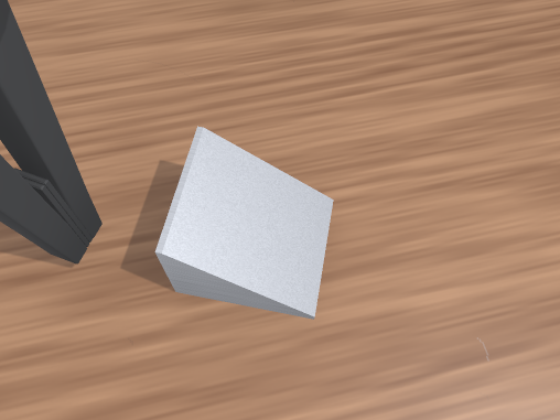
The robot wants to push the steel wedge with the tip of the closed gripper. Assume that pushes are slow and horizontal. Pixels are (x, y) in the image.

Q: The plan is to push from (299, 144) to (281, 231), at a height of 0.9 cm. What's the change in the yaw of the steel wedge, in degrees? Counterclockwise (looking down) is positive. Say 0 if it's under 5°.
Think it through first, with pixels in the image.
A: In the image, it goes mostly down.
The center of mass is at (237, 227). Projected to the push's height, it's at (238, 232).
The push's line passes right of the center of mass.
Pushing down, right of the center of mass, turns it clockwise.
Answer: -31
